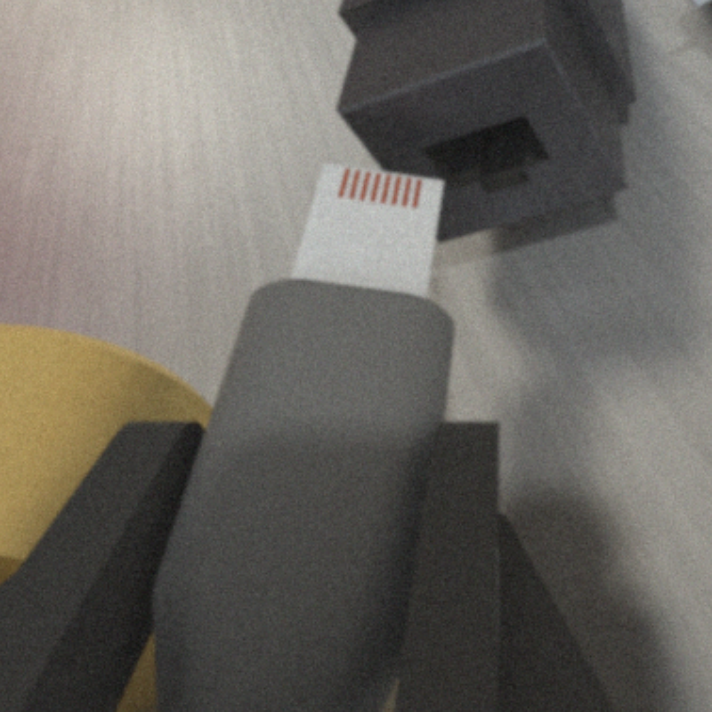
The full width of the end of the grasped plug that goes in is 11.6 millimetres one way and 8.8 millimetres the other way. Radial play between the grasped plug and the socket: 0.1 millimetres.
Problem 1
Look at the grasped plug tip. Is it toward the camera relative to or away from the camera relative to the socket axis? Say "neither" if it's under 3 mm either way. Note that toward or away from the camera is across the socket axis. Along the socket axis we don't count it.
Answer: neither

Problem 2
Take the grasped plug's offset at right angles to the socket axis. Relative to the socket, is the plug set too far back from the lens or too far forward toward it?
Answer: Too far back from the lens, 1.9 mm.

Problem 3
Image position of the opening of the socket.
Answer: (486, 154)

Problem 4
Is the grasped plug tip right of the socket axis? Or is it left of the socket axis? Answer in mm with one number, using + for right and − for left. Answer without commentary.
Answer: -10.0

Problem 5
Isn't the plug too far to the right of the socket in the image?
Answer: No

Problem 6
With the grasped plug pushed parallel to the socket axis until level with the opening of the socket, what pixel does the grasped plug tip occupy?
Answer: (389, 155)

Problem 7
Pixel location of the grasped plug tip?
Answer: (382, 191)

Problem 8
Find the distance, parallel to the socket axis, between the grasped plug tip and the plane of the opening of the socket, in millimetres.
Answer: 5.1 mm

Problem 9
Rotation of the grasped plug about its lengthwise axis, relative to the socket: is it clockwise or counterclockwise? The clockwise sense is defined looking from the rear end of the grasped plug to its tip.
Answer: clockwise

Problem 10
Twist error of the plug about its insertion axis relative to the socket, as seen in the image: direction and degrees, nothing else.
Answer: clockwise 34°

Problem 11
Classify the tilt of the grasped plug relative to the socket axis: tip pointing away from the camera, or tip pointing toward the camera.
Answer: toward

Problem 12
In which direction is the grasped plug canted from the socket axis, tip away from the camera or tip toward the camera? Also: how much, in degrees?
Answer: toward, 4°

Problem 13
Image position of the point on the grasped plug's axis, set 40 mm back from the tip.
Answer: (275, 682)

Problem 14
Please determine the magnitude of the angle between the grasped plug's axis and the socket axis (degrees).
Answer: 4°
